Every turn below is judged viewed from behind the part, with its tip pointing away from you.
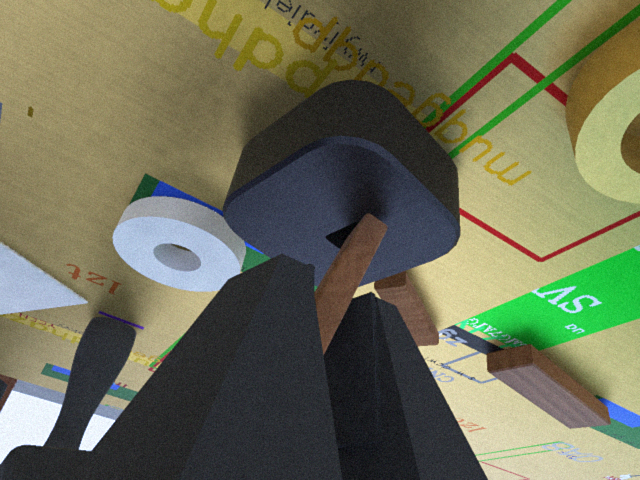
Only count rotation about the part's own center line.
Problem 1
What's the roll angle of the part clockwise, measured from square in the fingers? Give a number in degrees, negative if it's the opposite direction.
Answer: -23.4
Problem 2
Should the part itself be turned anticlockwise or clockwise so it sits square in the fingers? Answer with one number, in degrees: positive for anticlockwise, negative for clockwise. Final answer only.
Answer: -23.4
